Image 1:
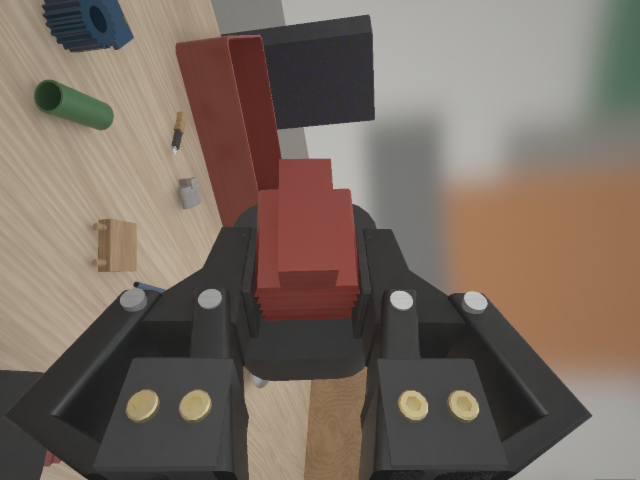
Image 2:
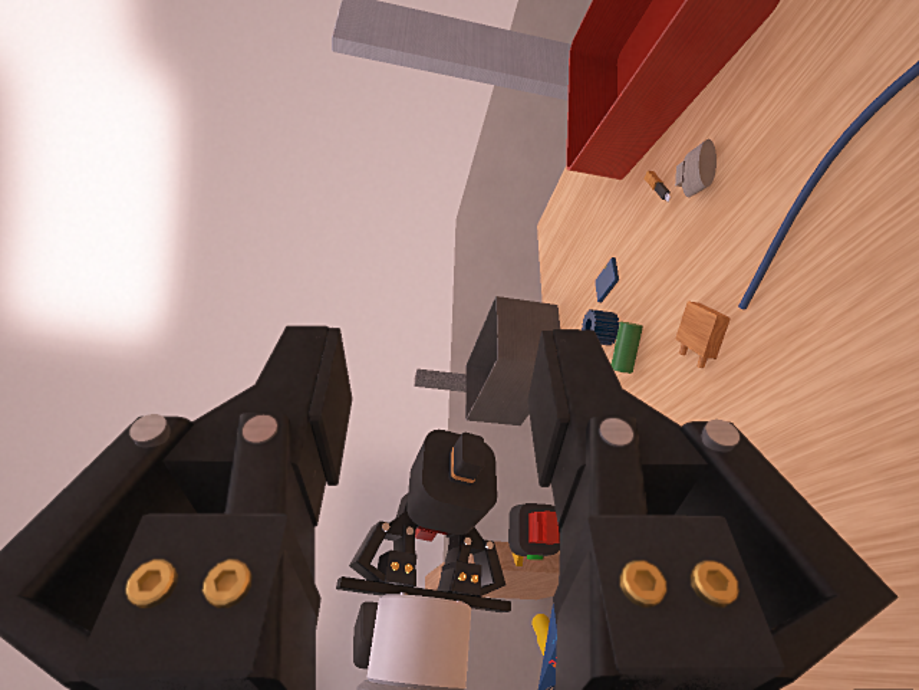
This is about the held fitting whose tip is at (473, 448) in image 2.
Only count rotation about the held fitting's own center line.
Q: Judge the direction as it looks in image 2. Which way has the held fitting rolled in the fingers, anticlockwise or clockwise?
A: Clockwise

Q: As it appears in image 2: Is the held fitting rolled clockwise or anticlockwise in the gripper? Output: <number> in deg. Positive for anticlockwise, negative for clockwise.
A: -2
